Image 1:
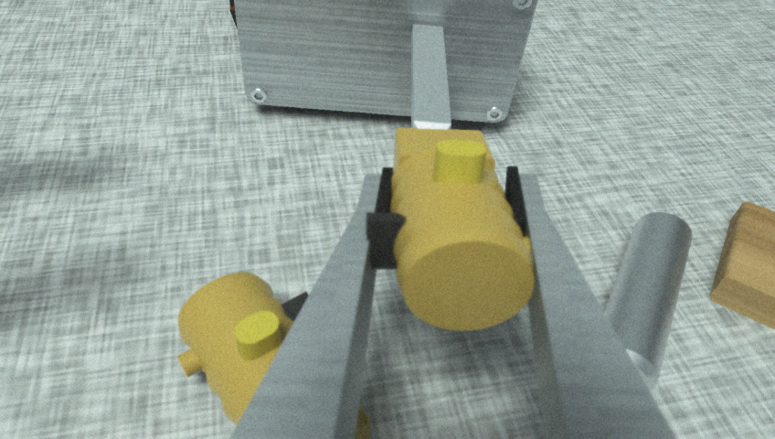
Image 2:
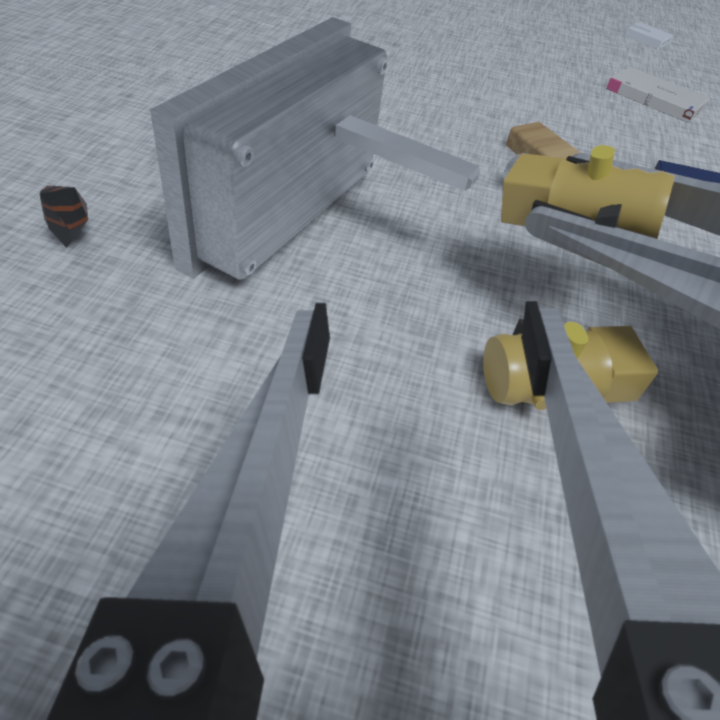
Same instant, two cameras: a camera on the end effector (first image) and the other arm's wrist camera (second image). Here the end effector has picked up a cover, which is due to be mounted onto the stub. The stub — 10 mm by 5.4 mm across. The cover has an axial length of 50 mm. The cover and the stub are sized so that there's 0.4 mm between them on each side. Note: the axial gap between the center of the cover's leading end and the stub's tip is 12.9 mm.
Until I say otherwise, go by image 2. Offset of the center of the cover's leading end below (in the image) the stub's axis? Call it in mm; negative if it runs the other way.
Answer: -1.9
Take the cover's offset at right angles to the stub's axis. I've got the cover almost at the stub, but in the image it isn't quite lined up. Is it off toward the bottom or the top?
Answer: top
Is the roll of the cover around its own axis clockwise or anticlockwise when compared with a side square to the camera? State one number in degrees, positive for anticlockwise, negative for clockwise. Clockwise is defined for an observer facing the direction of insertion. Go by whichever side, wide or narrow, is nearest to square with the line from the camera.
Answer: +28.9
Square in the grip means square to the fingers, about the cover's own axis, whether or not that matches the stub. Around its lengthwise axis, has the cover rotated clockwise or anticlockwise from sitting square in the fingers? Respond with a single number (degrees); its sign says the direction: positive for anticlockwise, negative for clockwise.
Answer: -6.3
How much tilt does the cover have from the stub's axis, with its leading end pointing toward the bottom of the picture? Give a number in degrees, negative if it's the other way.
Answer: +12.9
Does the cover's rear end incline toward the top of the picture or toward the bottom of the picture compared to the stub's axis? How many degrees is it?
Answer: 12.9° up
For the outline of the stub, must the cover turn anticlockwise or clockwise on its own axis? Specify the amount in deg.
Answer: 1.0° clockwise
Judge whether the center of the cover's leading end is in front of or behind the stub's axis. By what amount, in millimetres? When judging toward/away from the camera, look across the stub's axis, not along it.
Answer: 0.4 mm in front
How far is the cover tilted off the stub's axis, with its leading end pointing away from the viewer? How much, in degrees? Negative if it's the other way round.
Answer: +4.3
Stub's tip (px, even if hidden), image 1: [431, 133]
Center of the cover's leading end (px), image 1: [436, 159]
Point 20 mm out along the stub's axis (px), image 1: [433, 184]
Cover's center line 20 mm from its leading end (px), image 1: [446, 200]
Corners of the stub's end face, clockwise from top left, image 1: [418, 128], [445, 130], [444, 139], [417, 137]
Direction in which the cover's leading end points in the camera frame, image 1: [-0.04, -0.53, 0.85]
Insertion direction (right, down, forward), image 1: [0.02, -0.71, 0.71]
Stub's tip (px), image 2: [475, 179]
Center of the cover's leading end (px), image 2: [510, 187]
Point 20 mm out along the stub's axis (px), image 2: [527, 200]
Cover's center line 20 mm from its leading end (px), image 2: [569, 195]
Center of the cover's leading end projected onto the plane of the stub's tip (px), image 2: [477, 174]
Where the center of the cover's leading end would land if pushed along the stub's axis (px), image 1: [434, 128]
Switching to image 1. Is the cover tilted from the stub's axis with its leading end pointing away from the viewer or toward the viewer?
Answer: Away
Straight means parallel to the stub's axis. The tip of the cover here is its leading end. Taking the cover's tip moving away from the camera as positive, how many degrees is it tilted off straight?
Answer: 12.6°
